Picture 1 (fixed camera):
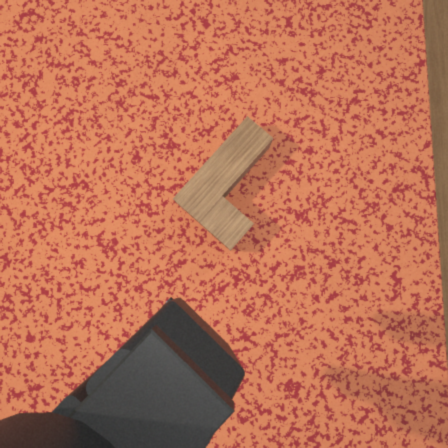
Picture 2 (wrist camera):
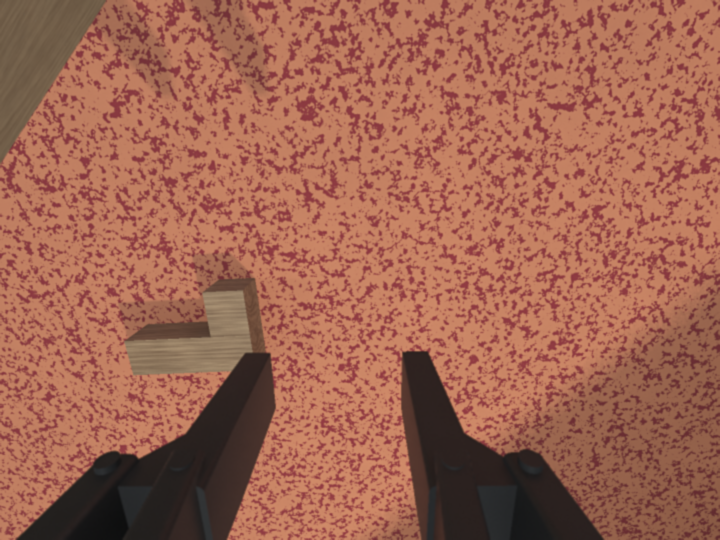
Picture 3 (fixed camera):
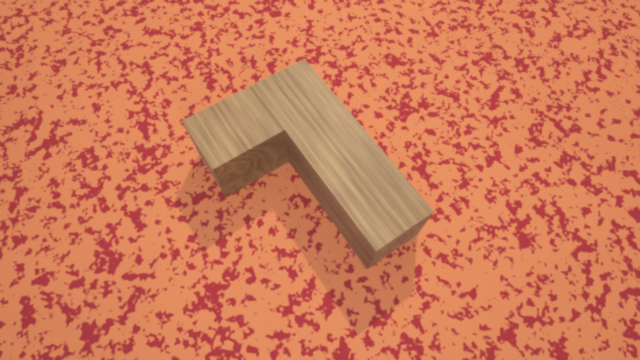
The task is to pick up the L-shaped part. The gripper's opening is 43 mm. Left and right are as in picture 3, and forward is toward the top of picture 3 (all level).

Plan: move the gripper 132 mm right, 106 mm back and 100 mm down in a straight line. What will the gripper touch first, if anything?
Nothing
